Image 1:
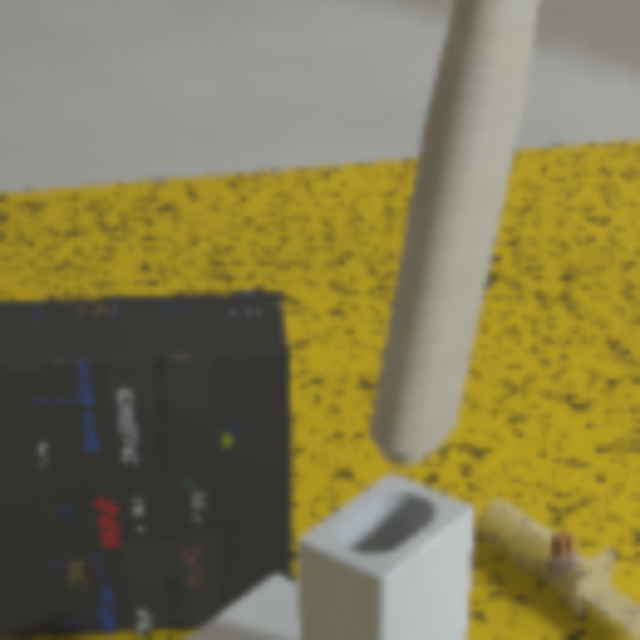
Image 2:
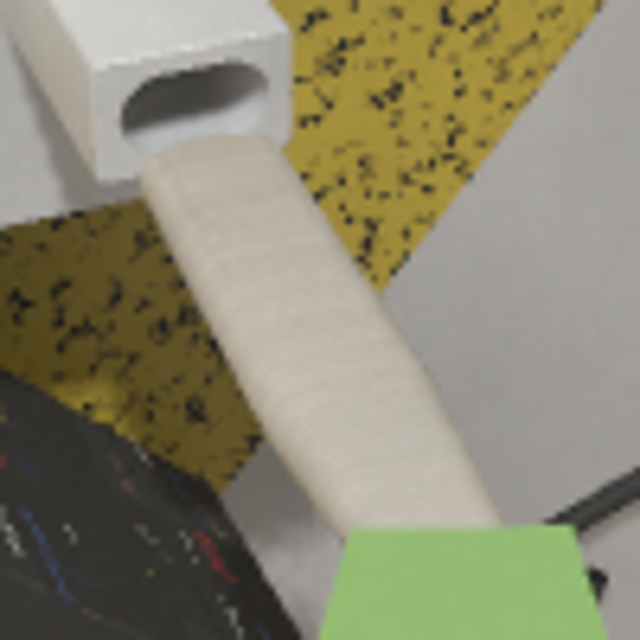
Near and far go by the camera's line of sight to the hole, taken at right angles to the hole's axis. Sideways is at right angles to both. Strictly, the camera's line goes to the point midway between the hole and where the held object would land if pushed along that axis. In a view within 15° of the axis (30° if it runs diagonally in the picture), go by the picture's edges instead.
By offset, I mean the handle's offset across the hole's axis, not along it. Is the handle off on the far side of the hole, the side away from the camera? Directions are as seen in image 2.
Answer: No
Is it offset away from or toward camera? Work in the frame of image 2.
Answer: Toward
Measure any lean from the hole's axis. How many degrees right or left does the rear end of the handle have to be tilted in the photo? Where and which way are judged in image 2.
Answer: 2° right.
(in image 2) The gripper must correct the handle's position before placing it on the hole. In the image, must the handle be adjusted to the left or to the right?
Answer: To the right
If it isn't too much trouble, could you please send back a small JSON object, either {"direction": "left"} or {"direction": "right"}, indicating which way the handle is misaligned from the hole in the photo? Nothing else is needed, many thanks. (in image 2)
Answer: {"direction": "left"}
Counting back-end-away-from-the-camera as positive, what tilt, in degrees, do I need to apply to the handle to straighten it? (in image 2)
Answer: 8 degrees
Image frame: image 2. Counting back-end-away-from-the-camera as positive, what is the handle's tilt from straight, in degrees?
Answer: -8 degrees
